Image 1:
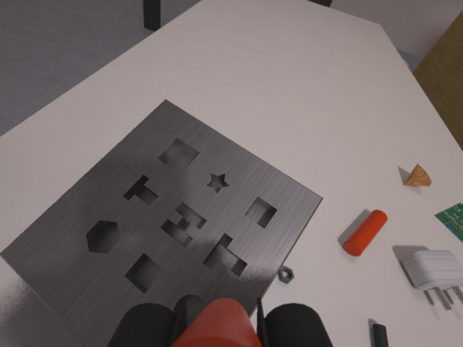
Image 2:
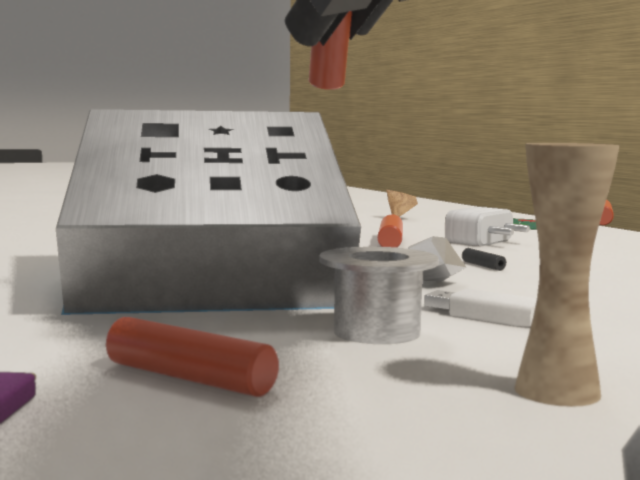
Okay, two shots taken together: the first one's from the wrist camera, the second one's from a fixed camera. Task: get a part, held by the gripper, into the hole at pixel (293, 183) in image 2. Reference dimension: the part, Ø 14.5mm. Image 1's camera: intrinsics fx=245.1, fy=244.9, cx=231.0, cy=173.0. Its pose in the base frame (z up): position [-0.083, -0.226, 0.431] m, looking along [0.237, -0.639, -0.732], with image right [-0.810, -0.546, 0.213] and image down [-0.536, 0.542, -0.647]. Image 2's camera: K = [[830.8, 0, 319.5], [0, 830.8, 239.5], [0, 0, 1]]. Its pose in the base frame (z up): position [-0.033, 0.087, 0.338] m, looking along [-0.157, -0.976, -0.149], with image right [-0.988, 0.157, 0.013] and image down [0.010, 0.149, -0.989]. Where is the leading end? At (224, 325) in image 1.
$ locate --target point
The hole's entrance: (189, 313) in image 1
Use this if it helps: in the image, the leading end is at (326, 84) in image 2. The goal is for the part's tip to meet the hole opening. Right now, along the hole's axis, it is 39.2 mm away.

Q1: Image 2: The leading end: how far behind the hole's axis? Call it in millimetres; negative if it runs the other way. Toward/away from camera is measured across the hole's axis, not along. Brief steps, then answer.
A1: Leading end at (326, 84), hole at (293, 183)
Gap along the axis ≈ 39.2 mm
Pushed straight in, it lands at (320, 173)
Its miss has a component of 12.1 px away from the viewer
Scale that way ≈ 1.02 px/mm
Offset = 12.1 / 1.02 = 11.9 mm
=> 11.9

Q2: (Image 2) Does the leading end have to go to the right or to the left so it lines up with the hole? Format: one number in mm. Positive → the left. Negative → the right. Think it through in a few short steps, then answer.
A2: Leading end at (326, 84), hole at (293, 183)
Gap along the axis ≈ 39.2 mm
Pushed straight in, it lands at (320, 173)
Its miss has a component of 26.0 px to the right
Scale that way ≈ 2.39 px/mm
Offset = 26.0 / 2.39 = 10.9 mm
=> 10.9
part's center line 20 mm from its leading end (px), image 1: (222, 342)
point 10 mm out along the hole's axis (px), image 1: (186, 316)
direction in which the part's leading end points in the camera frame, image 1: [0.00, 0.39, 0.92]
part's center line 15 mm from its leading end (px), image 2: (329, 47)
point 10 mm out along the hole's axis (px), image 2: (294, 161)
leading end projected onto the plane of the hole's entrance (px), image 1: (226, 311)

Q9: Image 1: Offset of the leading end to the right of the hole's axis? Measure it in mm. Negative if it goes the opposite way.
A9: 16.0

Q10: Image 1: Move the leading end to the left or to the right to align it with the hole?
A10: left
